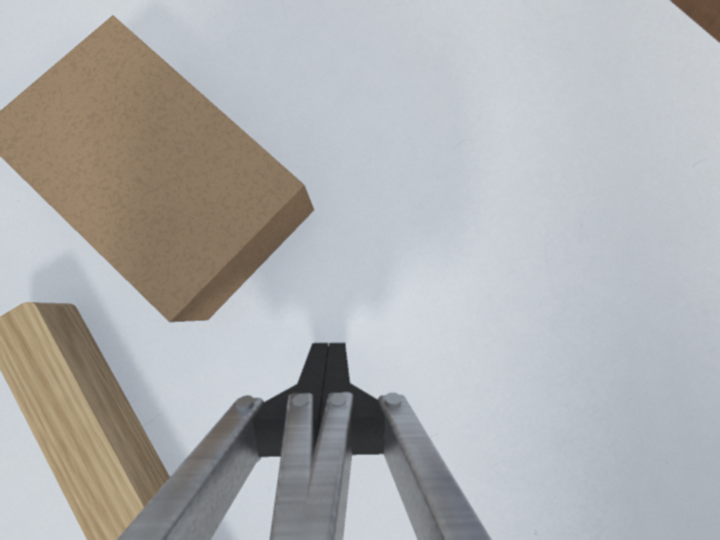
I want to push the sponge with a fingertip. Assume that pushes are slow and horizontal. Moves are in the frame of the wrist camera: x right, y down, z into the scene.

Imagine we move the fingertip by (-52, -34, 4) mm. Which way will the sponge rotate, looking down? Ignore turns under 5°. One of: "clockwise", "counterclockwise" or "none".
clockwise
